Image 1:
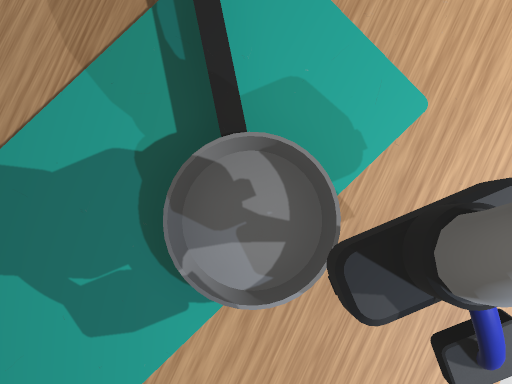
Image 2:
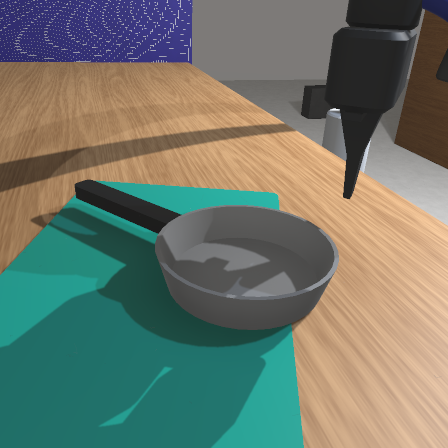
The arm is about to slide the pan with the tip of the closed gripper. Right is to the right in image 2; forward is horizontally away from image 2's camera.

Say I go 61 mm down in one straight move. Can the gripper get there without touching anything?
No.
